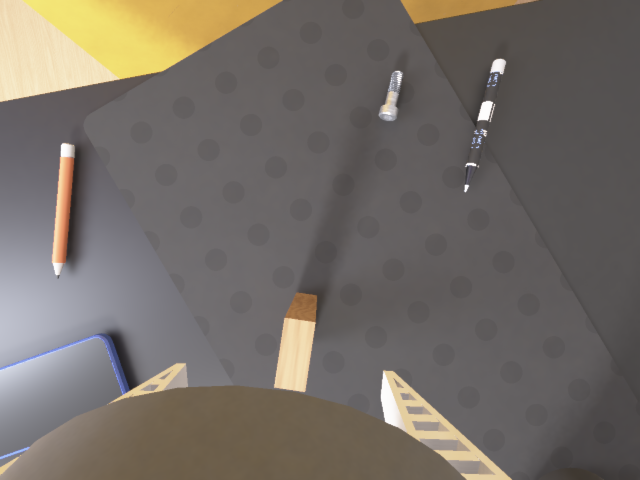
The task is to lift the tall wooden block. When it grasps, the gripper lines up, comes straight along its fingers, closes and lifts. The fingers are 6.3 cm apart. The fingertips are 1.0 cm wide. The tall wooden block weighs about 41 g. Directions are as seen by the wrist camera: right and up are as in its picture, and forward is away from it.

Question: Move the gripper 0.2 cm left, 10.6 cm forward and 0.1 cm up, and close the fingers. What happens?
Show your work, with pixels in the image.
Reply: Open fingertips: (251, 306) and (346, 309)
Their height above the table: 6.7 cm
Way in: clear.
The fingers overlap it by 2.6 cm from their tips.
Width at the pads: 1.8 cm
Once gripped, the pads press on it head-on.
Weight: about 41 g
Center of mass: (299, 332)
The pads can hold that.
Answer: It's held firmly, and lifts cleanly.

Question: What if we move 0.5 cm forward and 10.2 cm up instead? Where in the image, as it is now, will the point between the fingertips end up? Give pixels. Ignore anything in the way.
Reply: (286, 73)

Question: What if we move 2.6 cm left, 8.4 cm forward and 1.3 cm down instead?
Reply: (256, 339)

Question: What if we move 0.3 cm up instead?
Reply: (284, 372)

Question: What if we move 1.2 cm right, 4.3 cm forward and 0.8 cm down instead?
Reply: (321, 357)

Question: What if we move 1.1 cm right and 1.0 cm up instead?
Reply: (317, 350)
